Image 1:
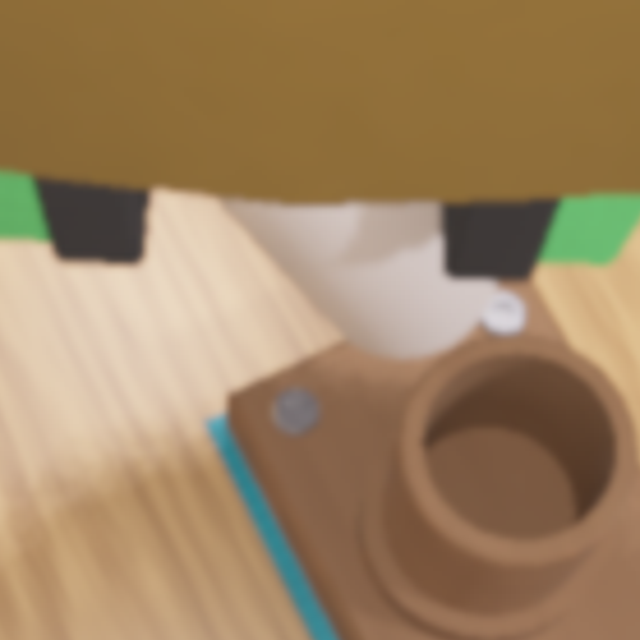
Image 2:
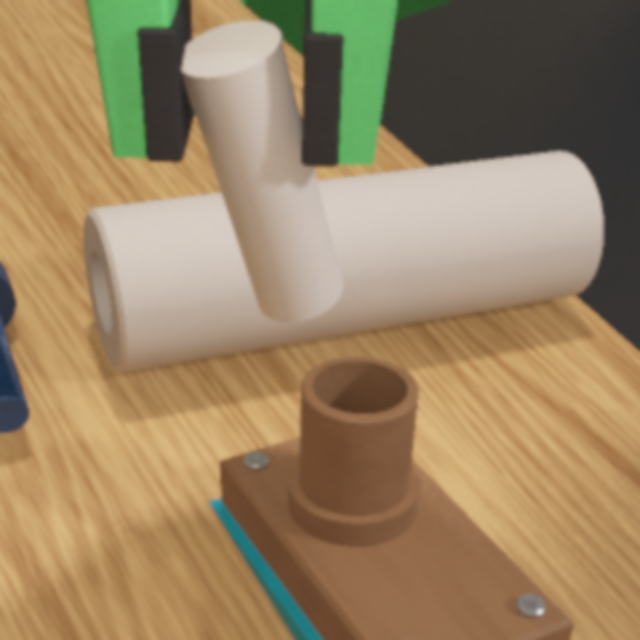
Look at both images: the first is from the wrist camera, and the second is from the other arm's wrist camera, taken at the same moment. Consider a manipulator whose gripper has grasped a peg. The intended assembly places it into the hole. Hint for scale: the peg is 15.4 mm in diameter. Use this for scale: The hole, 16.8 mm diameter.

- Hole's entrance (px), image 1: (520, 445)
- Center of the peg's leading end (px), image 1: (405, 263)
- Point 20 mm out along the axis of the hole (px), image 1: (561, 358)
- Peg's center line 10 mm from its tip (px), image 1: (382, 228)
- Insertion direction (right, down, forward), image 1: [-0.02, 0.47, 0.88]
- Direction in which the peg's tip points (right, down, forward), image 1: [0.23, 0.31, 0.92]
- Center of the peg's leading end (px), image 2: (300, 292)
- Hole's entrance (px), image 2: (360, 386)
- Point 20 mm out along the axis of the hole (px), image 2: (366, 284)
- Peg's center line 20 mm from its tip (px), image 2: (272, 196)
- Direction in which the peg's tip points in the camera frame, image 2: [0.21, 0.63, 0.74]
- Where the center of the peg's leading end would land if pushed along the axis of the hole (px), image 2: (298, 352)
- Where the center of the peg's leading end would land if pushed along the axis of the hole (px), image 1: (393, 322)

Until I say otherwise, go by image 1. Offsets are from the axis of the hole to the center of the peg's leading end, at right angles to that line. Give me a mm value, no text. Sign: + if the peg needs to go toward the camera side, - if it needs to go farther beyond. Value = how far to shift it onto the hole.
7.3

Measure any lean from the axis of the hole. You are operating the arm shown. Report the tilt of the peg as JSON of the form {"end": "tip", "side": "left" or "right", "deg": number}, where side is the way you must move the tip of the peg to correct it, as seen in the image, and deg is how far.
{"end": "tip", "side": "left", "deg": 11}

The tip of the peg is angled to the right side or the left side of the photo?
It is angled to the right side.

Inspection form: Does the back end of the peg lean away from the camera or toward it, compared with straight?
The back end leans 13° toward the camera.

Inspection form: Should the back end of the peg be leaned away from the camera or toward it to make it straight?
The back end should be leaned 13° away from the camera.
